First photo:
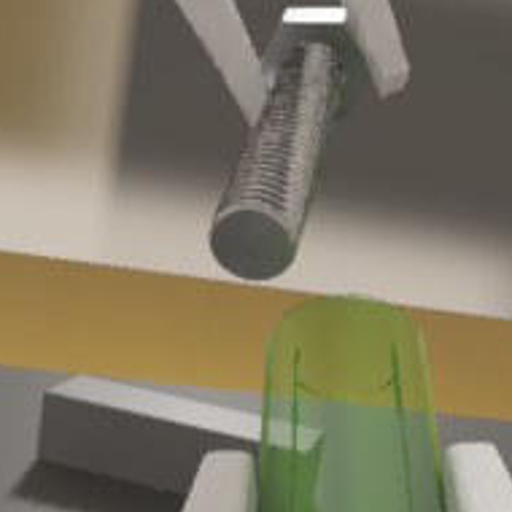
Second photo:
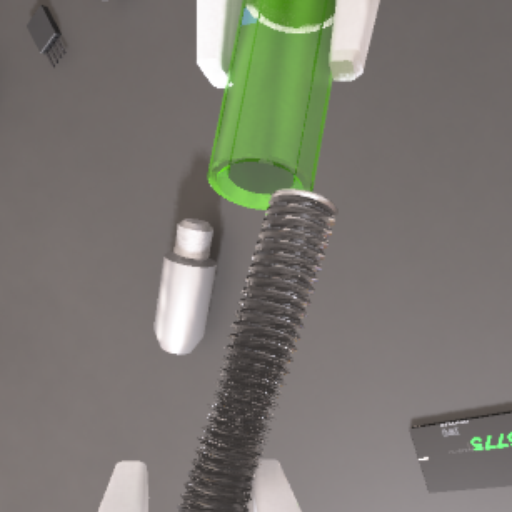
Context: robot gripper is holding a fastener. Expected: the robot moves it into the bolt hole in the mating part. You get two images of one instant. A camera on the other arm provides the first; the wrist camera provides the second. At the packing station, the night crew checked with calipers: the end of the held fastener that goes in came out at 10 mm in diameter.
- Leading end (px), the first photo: x=251, y=245
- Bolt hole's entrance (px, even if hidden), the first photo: x=345, y=352
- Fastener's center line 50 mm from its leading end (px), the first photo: x=313, y=72
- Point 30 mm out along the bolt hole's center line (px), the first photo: x=338, y=198
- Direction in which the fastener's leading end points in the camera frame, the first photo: [-0.11, 0.58, -0.81]
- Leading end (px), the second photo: x=304, y=202
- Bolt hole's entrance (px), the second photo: x=259, y=186
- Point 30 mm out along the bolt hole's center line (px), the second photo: x=225, y=364
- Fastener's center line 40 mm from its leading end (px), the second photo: x=222, y=476
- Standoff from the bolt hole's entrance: 8 mm
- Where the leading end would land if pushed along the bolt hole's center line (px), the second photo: x=313, y=153
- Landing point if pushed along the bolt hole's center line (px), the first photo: x=247, y=289
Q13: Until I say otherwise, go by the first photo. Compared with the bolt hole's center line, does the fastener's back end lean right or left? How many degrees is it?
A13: Right, 8 degrees
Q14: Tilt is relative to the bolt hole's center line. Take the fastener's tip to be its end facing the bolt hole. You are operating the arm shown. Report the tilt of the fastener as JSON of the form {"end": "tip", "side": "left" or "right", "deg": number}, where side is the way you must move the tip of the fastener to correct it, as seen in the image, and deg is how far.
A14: {"end": "tip", "side": "right", "deg": 8}
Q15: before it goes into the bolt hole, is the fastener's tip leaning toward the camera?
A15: yes
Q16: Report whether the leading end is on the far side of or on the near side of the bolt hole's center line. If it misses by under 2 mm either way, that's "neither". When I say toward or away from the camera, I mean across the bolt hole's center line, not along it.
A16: Near side
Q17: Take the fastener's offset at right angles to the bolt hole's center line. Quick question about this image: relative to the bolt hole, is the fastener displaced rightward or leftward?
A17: It's displaced leftward.
